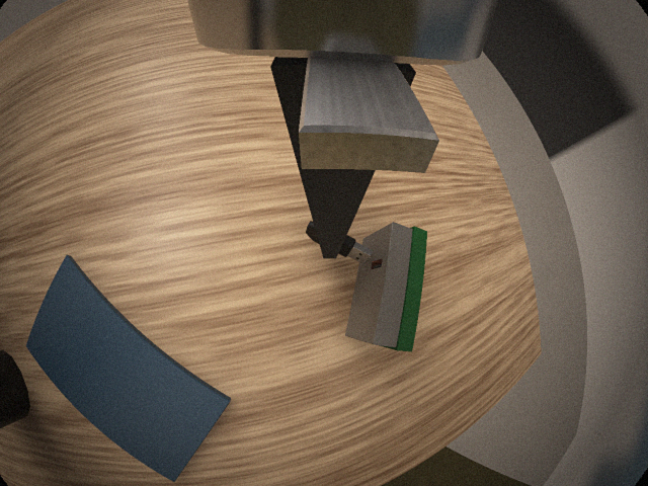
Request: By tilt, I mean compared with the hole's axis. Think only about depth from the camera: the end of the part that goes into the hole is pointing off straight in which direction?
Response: Toward the camera

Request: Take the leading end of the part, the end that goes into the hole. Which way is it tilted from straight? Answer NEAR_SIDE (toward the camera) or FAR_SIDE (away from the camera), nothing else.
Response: NEAR_SIDE

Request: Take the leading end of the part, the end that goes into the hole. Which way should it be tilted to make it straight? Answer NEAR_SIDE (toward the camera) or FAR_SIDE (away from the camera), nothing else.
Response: FAR_SIDE

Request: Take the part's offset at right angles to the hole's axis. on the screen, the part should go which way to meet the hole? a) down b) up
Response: a

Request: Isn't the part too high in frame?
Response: Yes

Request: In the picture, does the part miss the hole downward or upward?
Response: It misses upward in the picture.

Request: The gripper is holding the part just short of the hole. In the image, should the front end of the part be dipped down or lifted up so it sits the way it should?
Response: up

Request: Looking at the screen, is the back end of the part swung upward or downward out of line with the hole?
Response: upward

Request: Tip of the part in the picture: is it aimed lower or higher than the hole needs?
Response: lower

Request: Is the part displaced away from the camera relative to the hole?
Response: Yes

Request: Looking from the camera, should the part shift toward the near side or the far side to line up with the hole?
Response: Near side

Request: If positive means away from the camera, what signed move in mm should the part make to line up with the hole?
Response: -7.6 mm
